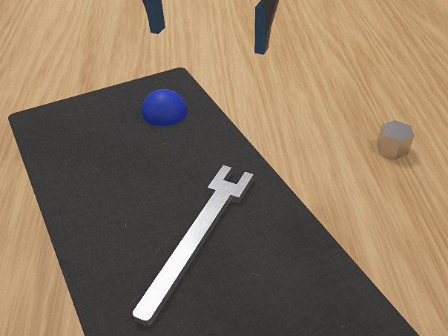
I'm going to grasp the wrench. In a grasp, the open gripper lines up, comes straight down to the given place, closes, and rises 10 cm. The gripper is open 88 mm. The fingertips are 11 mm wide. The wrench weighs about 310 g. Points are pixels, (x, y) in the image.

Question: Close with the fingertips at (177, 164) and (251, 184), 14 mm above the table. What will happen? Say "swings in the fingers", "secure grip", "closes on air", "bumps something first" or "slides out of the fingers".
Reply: closes on air
